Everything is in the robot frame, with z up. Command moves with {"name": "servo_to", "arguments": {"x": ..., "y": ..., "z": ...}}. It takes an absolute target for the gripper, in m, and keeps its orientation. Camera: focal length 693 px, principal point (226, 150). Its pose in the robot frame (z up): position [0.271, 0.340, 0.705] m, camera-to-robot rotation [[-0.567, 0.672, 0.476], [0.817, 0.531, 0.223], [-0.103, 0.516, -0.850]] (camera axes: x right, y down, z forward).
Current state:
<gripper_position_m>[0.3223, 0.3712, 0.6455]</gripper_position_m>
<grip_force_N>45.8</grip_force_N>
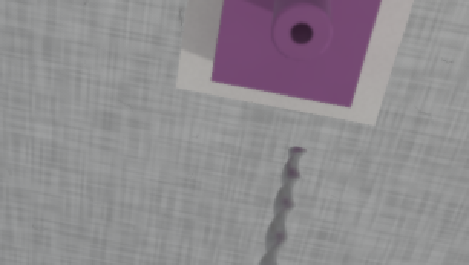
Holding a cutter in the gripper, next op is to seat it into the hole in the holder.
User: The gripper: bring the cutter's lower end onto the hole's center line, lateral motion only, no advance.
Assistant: {"name": "servo_to", "arguments": {"x": 0.3072, "y": 0.3602, "z": 0.6455}}
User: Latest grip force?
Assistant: 45.8 N
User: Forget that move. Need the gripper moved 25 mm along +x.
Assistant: {"name": "servo_to", "arguments": {"x": 0.3473, "y": 0.3712, "z": 0.6455}}
